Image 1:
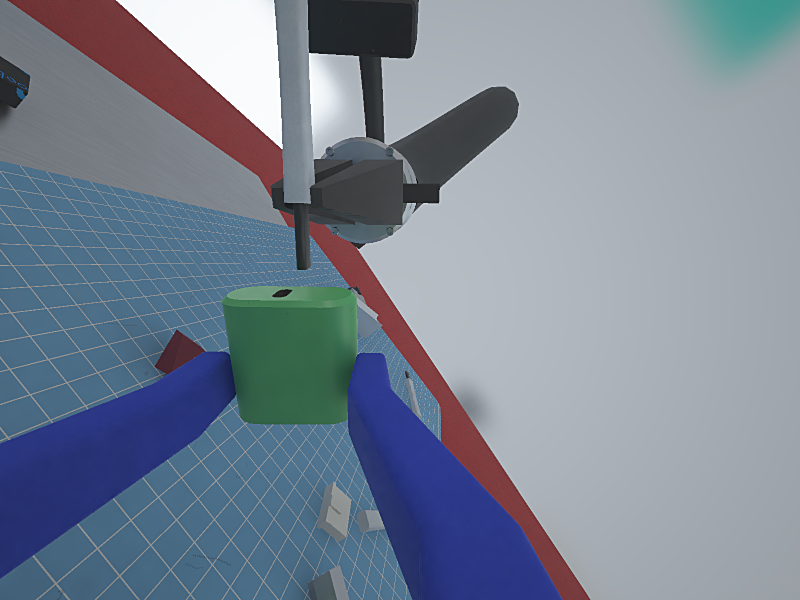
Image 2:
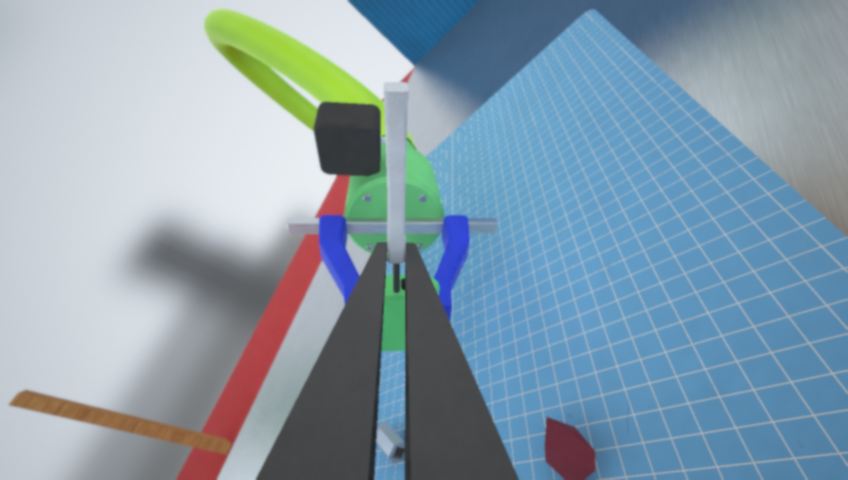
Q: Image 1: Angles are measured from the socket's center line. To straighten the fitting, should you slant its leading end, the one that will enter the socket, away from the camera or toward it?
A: away

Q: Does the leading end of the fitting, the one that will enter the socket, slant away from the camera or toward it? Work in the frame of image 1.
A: toward

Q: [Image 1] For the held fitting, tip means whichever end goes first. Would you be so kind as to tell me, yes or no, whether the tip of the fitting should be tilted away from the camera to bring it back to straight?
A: Yes

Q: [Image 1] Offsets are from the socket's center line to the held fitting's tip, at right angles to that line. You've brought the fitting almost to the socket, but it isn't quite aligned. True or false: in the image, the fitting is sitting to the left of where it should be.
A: False

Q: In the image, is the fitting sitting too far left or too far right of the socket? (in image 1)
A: Right

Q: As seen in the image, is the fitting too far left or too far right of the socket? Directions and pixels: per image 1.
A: Too far right

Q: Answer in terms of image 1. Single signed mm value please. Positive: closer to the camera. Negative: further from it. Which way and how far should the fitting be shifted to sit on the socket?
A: 5.8

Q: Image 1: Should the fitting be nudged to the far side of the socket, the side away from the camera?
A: No
